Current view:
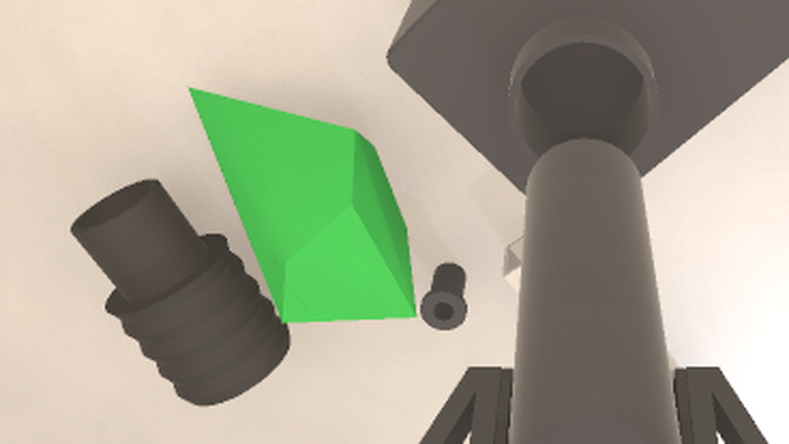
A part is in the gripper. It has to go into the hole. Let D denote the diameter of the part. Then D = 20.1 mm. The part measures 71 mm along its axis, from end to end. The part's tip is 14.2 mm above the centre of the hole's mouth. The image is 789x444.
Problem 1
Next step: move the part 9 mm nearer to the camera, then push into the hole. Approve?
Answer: Yes. It's already straight, so go ahead.
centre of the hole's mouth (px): (583, 110)
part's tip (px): (584, 193)
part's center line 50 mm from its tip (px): (591, 370)
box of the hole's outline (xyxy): [516, 42, 651, 172]
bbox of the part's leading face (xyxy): [527, 138, 642, 243]
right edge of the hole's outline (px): (651, 107)
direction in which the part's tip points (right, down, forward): [-0.03, -0.60, 0.80]
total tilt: 1°
